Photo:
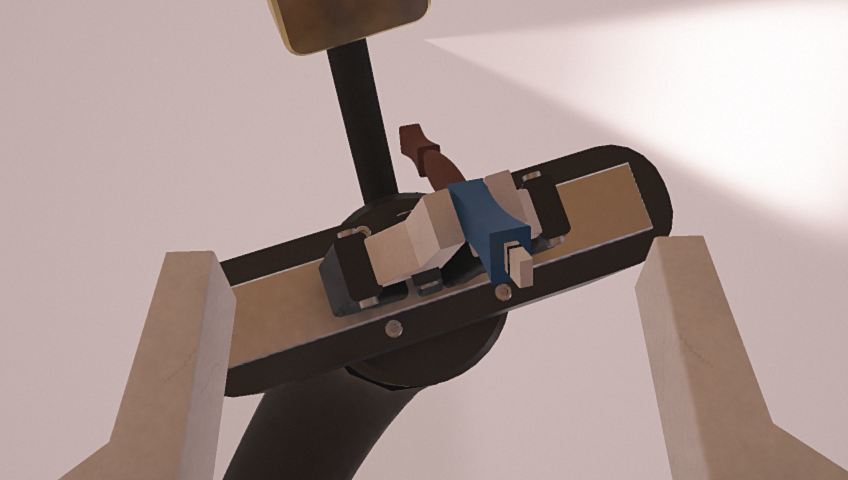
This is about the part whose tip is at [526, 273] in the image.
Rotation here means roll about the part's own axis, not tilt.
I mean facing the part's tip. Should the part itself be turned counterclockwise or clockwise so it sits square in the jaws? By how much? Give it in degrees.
counterclockwise, 7 deg
